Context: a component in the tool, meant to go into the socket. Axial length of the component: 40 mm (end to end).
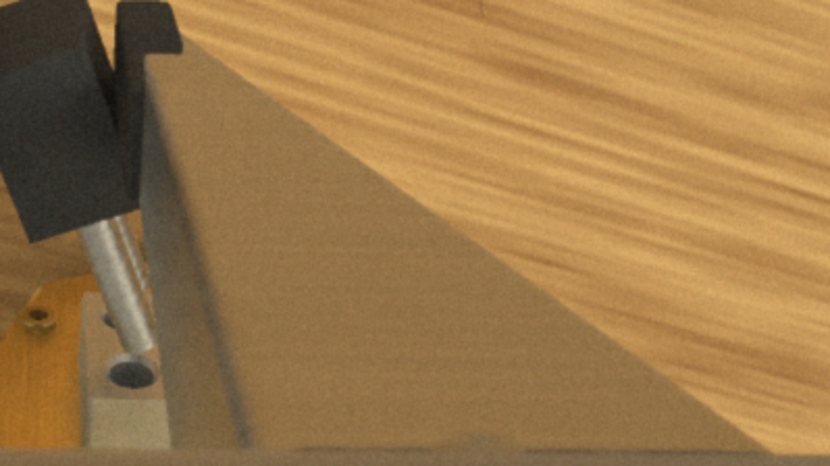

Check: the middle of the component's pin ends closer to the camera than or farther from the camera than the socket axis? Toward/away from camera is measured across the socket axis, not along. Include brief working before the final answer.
Tip at (137, 312), socket at (128, 342)
Gap along the axis ≈ 7.3 mm
Pushed straight in, it lands at (132, 362)
Its miss has a component of 19.7 px closer to the camera
Scale that way ≈ 4.65 px/mm
Offset = 19.7 / 4.65 = 4.2 mm
Answer: Closer
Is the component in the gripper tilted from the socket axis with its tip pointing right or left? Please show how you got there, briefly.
Tip at (137, 312)
30 mm back along its center line: (56, 101)
If it were straight, that would be at (157, 89)
The difference has a component of 100.2 px left
At about 8.71 px/mm, that's 100.2 / 8.71 = 11.5 mm
Its tail end leans asin(11.5 / 30) = 23° that way, so its tip points right
Answer: Right
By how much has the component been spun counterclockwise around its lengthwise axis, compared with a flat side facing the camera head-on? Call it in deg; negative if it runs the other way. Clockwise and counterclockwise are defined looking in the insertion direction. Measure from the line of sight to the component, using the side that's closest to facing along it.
-8
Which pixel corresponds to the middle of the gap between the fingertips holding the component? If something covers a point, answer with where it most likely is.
(46, 47)
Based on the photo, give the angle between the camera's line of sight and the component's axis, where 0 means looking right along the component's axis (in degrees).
58°
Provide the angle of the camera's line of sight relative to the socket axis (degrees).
55°
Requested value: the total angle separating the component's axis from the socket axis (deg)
23°
